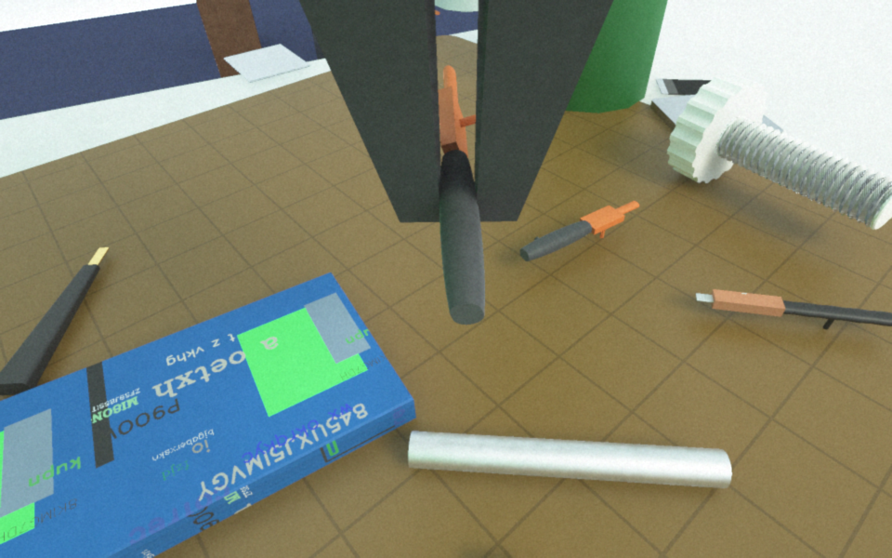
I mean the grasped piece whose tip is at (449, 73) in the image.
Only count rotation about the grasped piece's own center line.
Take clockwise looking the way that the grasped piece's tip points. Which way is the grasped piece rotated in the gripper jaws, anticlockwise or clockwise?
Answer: Anticlockwise
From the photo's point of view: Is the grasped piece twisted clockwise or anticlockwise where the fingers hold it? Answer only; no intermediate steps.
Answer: Anticlockwise
